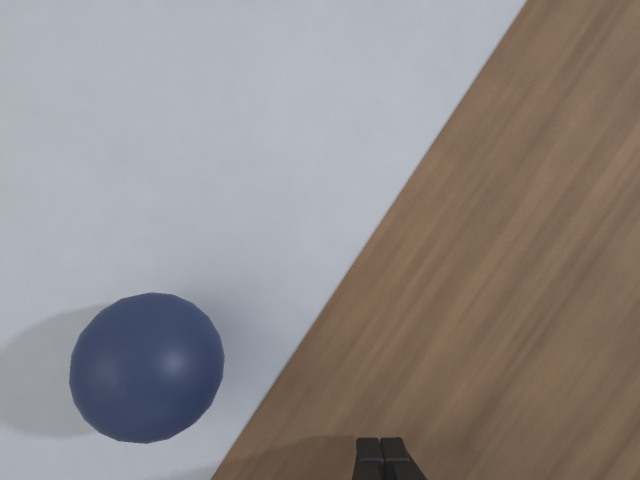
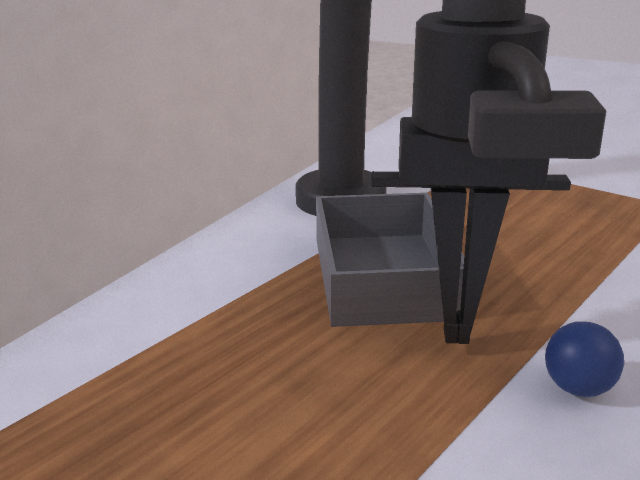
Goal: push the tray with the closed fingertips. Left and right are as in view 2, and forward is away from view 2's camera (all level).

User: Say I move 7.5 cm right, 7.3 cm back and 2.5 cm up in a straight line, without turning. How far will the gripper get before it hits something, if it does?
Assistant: About 5.6 cm
